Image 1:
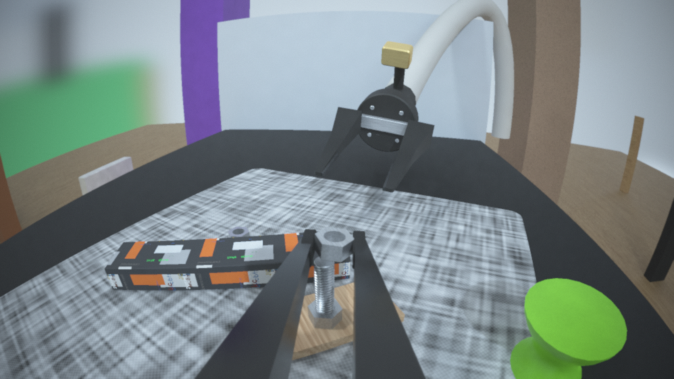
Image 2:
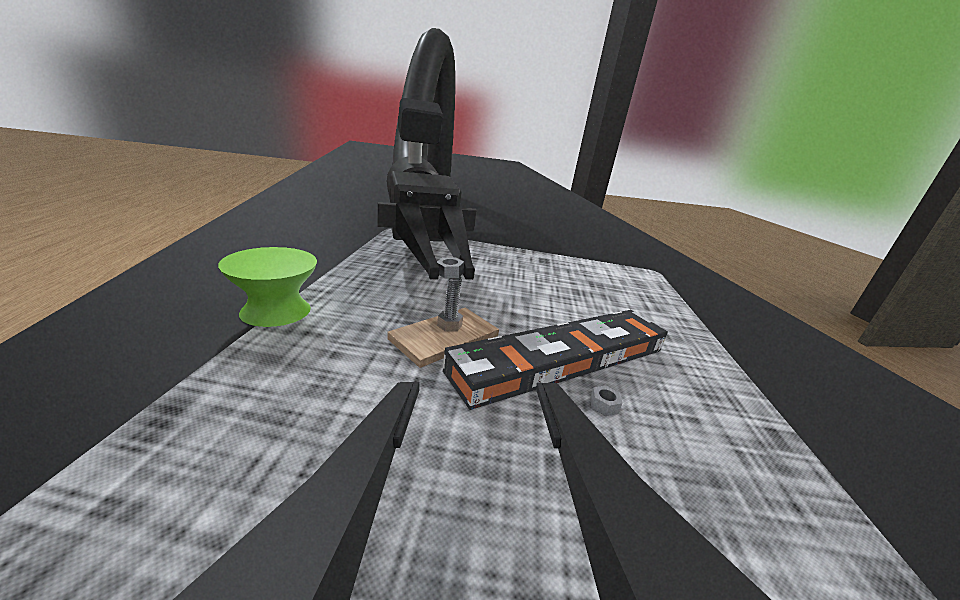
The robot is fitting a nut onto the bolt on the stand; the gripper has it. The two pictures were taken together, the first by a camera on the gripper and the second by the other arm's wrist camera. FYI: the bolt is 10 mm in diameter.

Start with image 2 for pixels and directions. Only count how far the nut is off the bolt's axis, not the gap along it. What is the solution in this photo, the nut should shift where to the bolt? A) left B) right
B

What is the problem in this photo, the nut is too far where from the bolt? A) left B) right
A

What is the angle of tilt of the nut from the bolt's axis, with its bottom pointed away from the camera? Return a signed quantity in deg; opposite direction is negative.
1

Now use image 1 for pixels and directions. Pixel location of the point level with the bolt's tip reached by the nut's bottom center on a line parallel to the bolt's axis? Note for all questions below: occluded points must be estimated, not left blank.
[333, 258]

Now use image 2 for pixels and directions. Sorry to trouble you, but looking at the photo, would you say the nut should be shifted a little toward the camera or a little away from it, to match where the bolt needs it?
away

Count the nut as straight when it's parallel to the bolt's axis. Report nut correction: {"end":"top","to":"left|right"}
{"end":"top","to":"right"}

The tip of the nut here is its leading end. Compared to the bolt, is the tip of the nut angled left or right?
Right.

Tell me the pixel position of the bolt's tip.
[454, 277]

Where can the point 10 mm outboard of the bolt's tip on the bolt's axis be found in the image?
[456, 263]

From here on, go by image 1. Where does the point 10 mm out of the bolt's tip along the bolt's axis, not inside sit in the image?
[323, 243]

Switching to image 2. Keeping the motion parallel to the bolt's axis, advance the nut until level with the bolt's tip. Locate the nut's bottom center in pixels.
[449, 278]

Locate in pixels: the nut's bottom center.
[450, 273]

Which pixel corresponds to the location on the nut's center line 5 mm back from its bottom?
[450, 266]

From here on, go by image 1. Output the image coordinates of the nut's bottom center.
[333, 251]

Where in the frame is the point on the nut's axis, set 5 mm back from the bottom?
[334, 242]

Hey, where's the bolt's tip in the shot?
[324, 261]

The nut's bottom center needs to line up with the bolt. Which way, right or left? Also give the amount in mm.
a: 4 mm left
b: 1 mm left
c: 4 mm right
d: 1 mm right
a

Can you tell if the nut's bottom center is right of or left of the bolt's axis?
right
